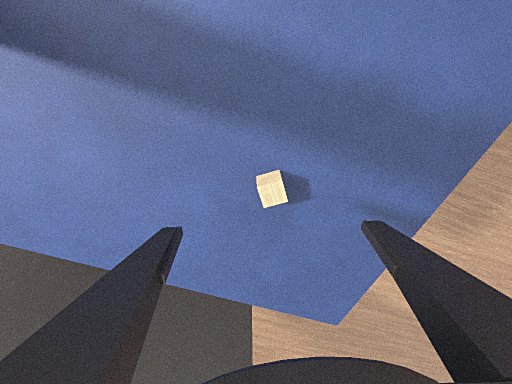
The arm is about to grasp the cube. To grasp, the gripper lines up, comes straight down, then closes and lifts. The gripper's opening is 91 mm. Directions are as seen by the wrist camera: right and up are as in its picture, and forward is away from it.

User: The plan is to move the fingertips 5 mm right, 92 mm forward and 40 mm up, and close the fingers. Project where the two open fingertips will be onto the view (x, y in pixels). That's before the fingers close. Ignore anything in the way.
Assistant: (219, 168) and (323, 165)

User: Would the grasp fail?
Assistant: Yes

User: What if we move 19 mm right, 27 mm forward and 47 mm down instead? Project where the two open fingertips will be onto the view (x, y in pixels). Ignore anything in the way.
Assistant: (226, 300) and (374, 295)

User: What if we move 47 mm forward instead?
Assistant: (202, 219) and (332, 215)

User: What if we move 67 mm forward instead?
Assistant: (208, 216) and (325, 213)

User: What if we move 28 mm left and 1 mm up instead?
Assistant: (127, 227) and (305, 221)

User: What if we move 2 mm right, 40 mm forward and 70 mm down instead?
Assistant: (203, 326) and (338, 320)

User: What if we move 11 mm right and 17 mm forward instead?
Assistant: (211, 225) and (368, 220)

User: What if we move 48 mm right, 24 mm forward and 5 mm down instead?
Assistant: (274, 232) and (423, 228)
